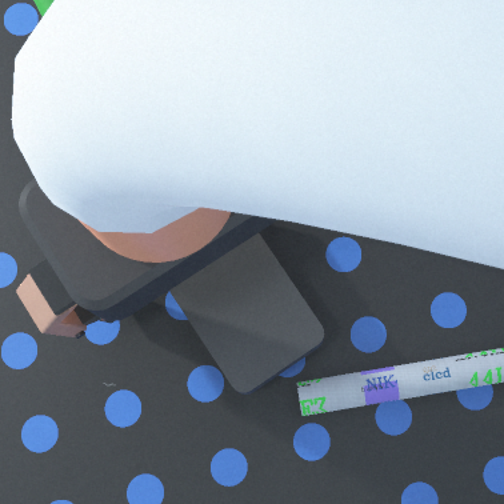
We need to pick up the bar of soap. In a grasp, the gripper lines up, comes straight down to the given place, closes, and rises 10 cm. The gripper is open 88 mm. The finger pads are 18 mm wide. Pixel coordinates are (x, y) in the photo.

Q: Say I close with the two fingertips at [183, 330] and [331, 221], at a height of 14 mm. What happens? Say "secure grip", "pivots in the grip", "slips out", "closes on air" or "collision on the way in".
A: secure grip
